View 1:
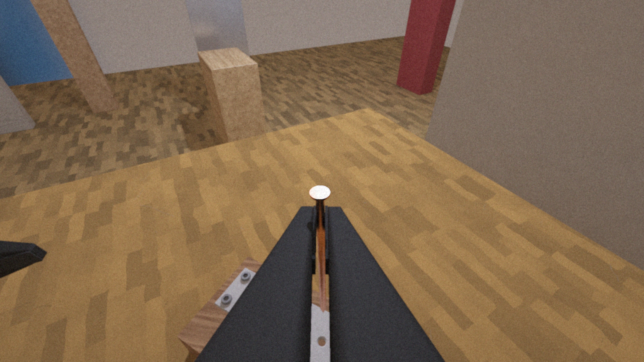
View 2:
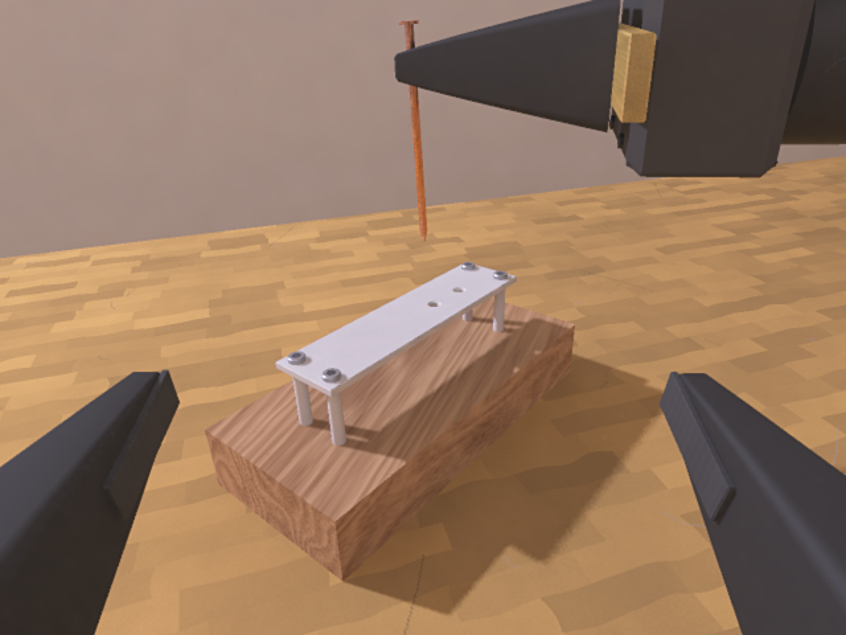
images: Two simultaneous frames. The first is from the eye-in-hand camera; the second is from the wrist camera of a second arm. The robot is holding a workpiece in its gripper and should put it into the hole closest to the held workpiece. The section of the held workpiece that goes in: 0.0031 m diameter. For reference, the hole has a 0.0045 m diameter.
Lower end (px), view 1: (323, 312)
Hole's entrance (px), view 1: (321, 341)
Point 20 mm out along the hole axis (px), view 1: (322, 326)
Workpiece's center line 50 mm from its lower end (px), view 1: (321, 248)
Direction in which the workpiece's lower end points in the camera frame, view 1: [0.02, 0.80, 0.60]
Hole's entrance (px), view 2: (434, 304)
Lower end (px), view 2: (424, 241)
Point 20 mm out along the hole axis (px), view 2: (433, 259)
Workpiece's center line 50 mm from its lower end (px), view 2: (415, 111)
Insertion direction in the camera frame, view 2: [0.03, 0.88, 0.47]
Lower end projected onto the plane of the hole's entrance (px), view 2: (426, 302)
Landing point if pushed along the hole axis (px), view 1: (322, 334)
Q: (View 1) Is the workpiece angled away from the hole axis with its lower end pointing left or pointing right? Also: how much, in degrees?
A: Right, 1°
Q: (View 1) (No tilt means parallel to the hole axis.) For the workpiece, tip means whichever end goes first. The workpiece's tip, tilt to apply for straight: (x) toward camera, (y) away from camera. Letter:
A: y
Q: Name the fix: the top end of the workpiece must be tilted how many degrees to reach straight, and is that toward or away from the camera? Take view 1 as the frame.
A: 2 degrees toward the camera
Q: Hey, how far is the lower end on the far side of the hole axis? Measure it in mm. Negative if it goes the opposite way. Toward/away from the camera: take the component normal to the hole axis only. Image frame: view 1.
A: 4
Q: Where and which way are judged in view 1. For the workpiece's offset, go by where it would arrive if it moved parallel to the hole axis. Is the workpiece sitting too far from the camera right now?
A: Yes
